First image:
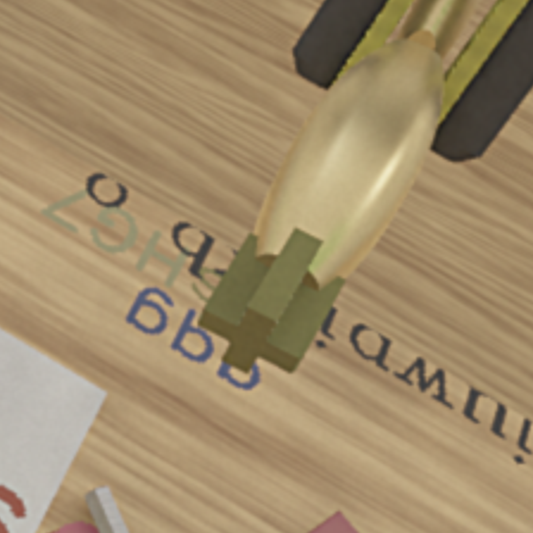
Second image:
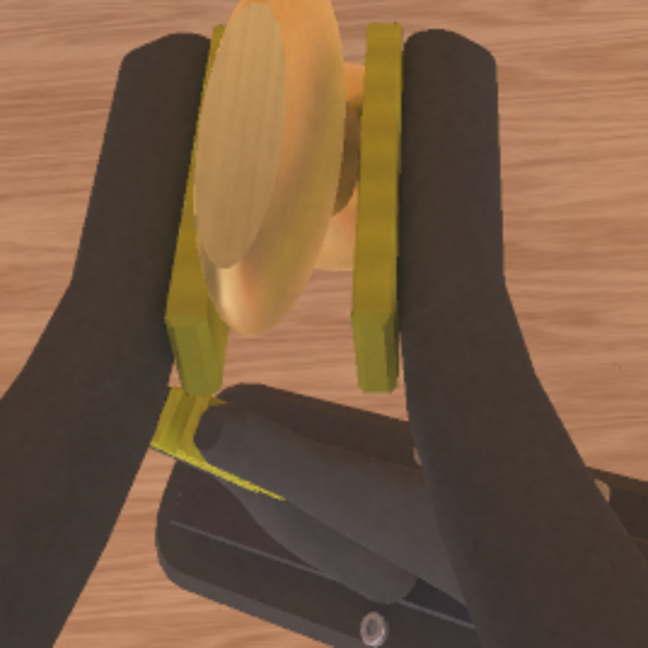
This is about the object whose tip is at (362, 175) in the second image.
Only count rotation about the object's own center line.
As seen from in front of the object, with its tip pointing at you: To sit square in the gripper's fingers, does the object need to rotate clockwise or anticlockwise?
clockwise

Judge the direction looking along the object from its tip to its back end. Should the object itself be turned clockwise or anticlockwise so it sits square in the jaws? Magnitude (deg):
6.5° clockwise

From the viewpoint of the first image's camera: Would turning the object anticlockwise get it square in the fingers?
no
